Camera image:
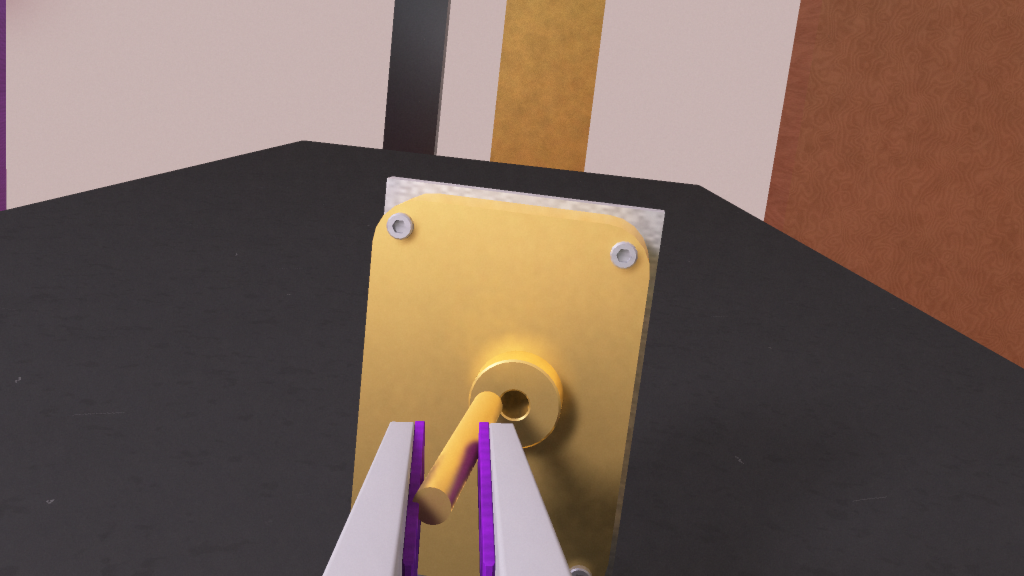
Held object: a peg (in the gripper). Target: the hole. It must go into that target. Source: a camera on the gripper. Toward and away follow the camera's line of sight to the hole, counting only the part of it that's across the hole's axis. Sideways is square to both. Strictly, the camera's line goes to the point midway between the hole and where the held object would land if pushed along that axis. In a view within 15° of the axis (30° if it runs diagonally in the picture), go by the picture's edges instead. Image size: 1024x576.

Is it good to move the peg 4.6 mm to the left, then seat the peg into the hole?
No. That move goes the wrong way. Shift the peg 4.6 mm to the right. Then push it straight in.
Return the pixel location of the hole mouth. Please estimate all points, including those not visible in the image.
(514, 405)
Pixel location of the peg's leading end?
(487, 405)
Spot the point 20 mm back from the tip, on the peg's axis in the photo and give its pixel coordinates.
(468, 441)
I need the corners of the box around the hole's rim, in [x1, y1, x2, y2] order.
[499, 390, 528, 419]
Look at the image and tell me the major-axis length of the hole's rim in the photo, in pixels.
30
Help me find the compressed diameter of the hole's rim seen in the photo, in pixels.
28
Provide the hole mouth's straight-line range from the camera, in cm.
18.6 cm
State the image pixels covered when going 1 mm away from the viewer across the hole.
4.9
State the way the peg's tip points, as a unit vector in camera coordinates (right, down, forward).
[0.14, -0.17, 0.97]
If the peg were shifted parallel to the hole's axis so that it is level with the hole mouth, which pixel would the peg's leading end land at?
(493, 393)
